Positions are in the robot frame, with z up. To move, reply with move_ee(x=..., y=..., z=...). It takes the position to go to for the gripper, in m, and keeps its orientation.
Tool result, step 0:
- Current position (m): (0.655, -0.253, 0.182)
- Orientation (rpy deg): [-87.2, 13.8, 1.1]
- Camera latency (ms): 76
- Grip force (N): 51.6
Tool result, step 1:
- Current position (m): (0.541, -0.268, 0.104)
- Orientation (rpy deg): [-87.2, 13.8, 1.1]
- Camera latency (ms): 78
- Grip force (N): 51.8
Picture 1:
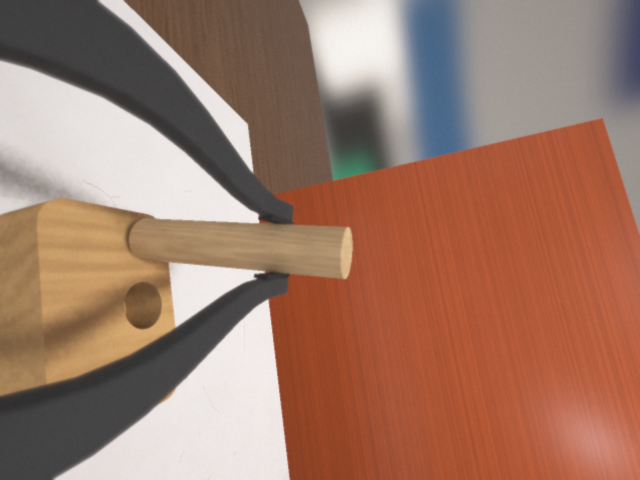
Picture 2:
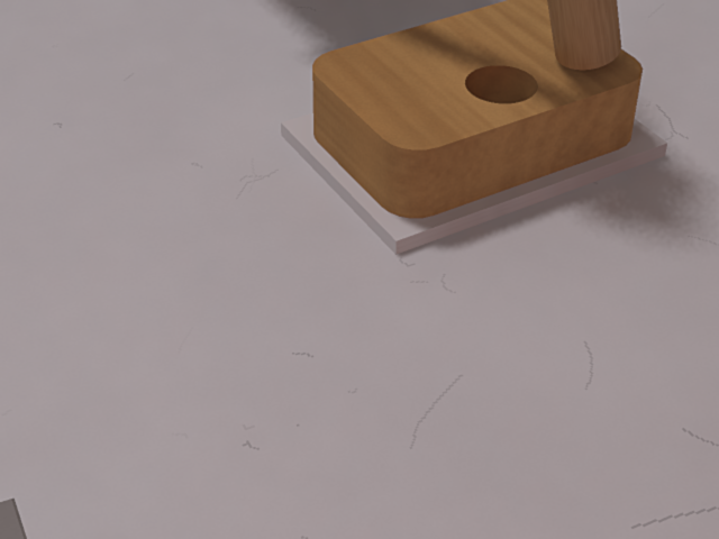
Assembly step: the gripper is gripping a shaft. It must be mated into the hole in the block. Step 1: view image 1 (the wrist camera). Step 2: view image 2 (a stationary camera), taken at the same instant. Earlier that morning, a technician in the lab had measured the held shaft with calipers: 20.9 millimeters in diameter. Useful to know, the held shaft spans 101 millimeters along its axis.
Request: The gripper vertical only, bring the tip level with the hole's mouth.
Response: move_ee(x=0.541, y=-0.268, z=0.100)

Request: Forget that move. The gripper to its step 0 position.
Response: move_ee(x=0.655, y=-0.253, z=0.182)

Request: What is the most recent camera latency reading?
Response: 78 ms

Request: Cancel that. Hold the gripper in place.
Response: move_ee(x=0.541, y=-0.268, z=0.104)
